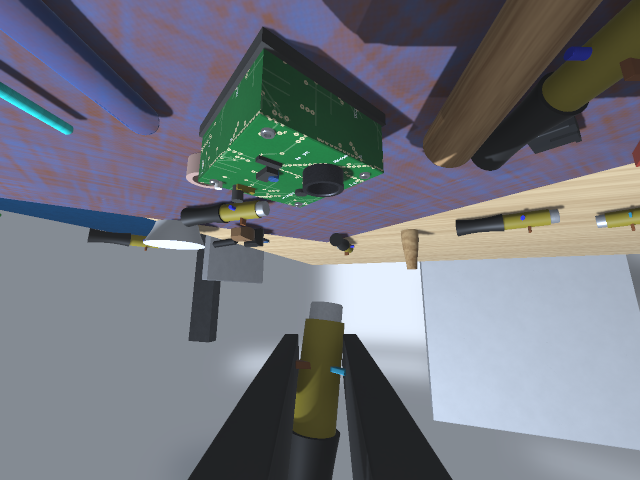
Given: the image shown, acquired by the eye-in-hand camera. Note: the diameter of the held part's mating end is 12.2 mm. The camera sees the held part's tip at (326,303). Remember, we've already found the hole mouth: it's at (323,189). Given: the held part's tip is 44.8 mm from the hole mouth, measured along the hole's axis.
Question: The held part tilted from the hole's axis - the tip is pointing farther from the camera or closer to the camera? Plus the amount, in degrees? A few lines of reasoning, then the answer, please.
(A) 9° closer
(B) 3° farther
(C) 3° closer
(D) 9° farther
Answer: If it were straight, the held part would be seen about 92° from end-on
It's seen about 83° from end-on
Its tail end leans 92 - 83 = 9° closer to the camera, so its tip points farther from the camera
=> D
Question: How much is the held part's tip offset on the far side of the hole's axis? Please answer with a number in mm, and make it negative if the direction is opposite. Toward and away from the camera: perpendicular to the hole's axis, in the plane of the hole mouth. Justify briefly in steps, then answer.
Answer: Tip at (326,303), hole at (323,189)
Gap along the axis ≈ 44.8 mm
Pushed straight in, it lands at (326,192)
Its miss has a component of 2.9 px farther from the camera
Scale that way ≈ 0.93 px/mm
Offset = 2.9 / 0.93 = 3.1 mm
=> +3.1
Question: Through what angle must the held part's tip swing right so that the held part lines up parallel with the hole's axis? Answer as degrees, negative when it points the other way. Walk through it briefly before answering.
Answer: Tip at (326,303)
50 mm back along its center line: (309,466)
If it were straight, that would be at (327,455)
The difference has a component of 17.7 px left
At about 3.07 px/mm, that's 17.7 / 3.07 = 5.8 mm
Its tail end leans asin(5.8 / 50) = 7° that way, so its tip points right
=> -7
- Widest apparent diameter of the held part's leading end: 30 px
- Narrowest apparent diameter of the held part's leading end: 4 px
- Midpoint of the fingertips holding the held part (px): (320,350)
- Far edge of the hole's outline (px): (323,195)
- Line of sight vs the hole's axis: 68°
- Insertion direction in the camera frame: [0.00, -0.98, 0.21]
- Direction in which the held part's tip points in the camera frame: [0.12, -0.93, 0.35]
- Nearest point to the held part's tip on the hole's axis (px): (323,304)
